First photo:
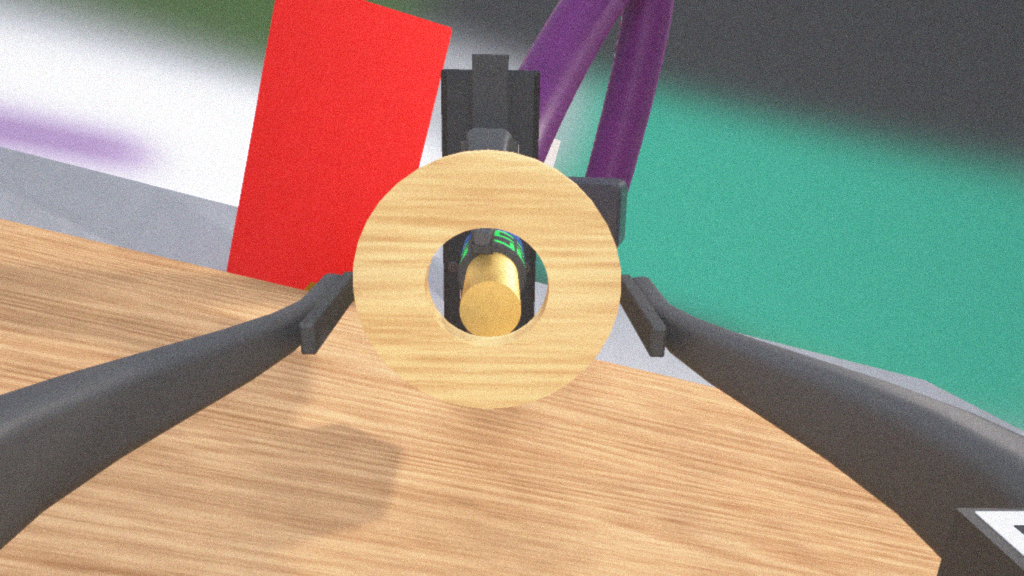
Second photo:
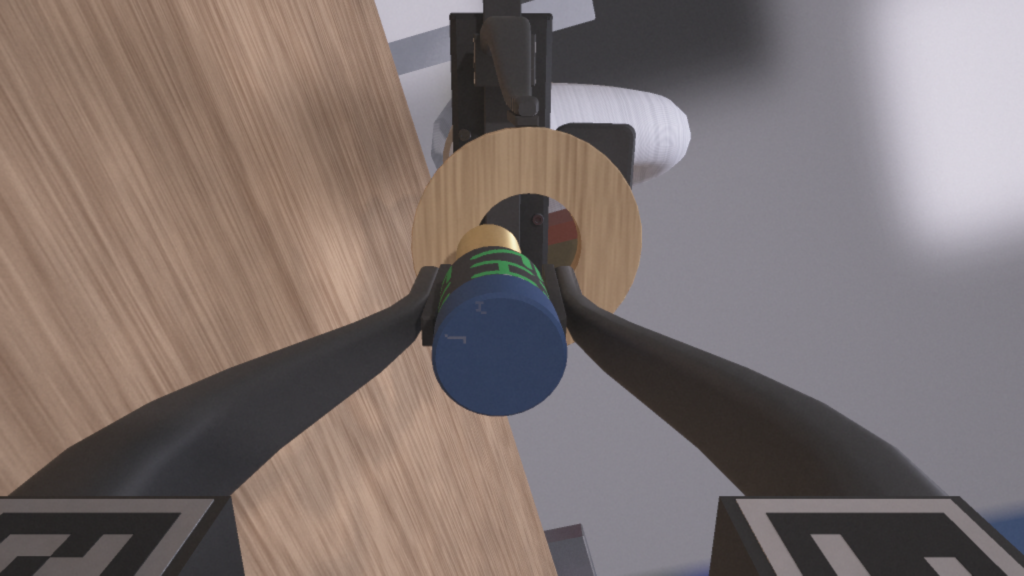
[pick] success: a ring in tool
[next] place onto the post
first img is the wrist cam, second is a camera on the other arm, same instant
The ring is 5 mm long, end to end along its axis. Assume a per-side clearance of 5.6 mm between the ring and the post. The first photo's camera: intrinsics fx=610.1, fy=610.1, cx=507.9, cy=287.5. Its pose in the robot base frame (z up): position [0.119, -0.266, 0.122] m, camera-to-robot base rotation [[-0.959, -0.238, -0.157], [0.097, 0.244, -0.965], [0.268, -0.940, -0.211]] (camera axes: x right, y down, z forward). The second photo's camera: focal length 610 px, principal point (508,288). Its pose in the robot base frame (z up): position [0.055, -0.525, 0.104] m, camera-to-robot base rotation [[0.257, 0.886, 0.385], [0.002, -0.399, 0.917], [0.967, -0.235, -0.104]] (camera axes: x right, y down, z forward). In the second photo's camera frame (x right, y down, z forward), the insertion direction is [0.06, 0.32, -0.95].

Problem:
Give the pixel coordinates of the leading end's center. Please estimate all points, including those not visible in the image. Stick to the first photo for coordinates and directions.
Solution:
(487,281)
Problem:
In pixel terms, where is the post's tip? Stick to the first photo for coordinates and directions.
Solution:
(490,310)
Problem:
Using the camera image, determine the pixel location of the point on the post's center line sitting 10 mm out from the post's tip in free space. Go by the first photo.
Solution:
(489,326)
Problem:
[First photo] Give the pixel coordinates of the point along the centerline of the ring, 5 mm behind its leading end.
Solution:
(486,288)
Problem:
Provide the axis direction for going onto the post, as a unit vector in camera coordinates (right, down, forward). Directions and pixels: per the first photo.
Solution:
[-0.01, -0.31, 0.95]
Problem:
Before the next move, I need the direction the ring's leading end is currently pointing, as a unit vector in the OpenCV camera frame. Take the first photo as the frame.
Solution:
[0.02, -0.31, 0.95]
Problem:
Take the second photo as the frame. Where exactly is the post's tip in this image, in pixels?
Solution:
(488,255)
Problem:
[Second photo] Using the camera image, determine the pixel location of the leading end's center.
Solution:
(528,247)
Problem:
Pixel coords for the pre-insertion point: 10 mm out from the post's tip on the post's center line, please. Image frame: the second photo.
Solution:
(487,244)
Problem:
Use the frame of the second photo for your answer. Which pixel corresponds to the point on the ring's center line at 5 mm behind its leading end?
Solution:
(526,242)
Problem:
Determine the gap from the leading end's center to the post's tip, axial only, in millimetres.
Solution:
8
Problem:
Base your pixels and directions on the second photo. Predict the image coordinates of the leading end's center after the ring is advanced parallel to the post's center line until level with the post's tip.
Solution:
(531,256)
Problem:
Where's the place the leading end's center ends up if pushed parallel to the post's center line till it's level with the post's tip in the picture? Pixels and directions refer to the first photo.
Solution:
(488,270)
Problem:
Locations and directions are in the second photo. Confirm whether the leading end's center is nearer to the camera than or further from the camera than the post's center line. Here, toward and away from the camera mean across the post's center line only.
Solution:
Further
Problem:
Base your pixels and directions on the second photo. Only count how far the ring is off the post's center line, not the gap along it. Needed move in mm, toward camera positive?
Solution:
3 mm
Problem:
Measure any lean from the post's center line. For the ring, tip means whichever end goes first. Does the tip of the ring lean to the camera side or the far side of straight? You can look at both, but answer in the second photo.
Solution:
It leans to the camera side, by 2°.
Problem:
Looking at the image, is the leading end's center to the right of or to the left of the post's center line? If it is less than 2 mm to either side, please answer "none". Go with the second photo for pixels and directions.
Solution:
Right
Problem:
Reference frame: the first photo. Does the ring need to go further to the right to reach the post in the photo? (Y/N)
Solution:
Y
